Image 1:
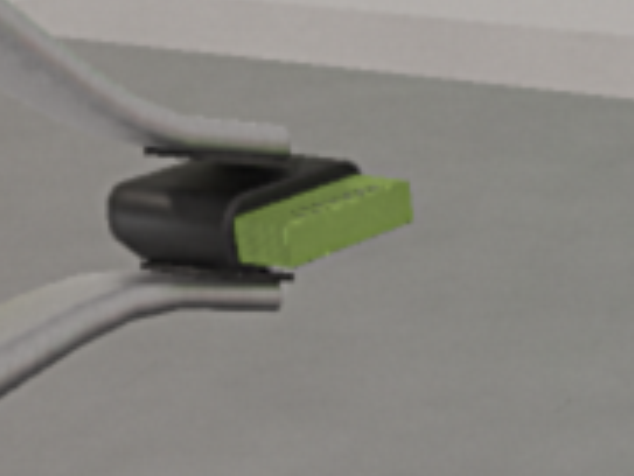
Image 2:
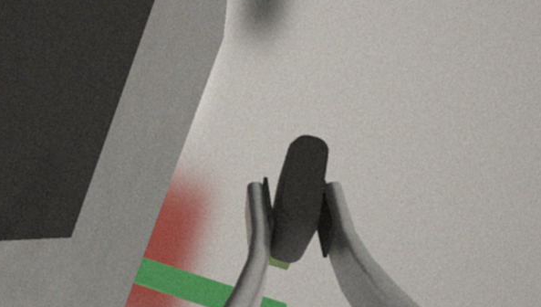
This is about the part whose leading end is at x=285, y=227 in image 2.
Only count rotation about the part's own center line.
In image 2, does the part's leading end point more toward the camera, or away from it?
Away
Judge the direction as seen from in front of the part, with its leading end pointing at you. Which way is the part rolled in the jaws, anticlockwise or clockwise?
Anticlockwise
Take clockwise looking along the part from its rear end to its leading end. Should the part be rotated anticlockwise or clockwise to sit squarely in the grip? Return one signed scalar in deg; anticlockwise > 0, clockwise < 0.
16.6
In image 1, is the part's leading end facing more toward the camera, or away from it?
Toward
